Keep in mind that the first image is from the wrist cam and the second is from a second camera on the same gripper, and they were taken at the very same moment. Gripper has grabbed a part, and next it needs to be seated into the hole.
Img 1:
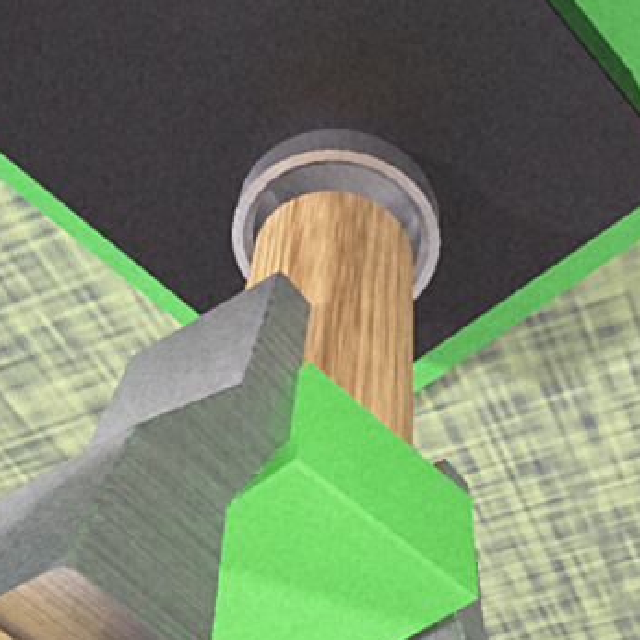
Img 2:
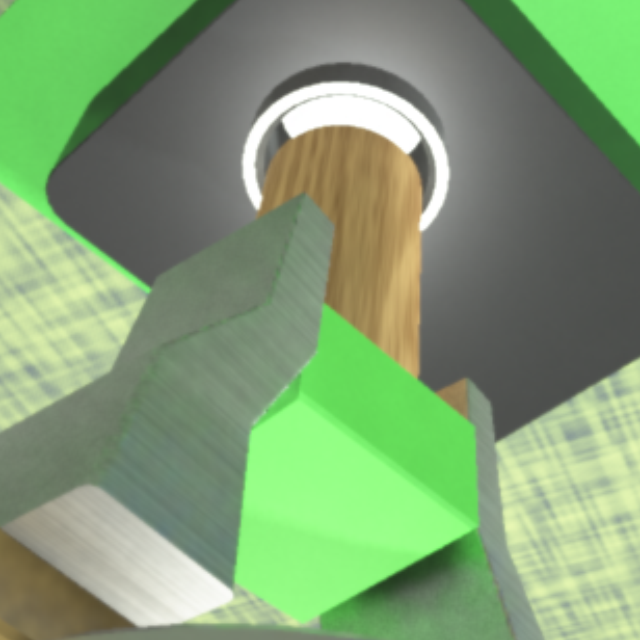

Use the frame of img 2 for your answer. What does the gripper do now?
It's lined up and straight, so guide it straight in.
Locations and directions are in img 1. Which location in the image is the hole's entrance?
(336, 243)
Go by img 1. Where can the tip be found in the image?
(334, 261)
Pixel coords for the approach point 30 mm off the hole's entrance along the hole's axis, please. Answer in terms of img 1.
(322, 366)
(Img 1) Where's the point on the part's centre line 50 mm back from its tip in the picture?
(306, 507)
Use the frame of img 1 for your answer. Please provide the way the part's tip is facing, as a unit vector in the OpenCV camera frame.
[0.00, -0.59, 0.81]
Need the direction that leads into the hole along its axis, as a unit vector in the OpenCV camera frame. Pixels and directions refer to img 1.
[0.00, -0.59, 0.81]
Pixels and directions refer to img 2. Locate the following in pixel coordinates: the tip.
(343, 191)
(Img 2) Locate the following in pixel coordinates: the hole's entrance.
(345, 174)
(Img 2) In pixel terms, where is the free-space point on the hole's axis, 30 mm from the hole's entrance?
(329, 296)
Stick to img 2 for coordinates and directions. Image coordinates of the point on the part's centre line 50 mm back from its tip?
(312, 436)
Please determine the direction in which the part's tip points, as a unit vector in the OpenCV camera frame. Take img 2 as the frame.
[0.00, -0.59, 0.81]
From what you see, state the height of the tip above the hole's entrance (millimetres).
4.9 mm
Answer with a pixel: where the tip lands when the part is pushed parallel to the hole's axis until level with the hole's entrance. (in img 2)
(346, 174)
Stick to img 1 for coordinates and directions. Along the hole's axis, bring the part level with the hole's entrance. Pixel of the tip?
(336, 243)
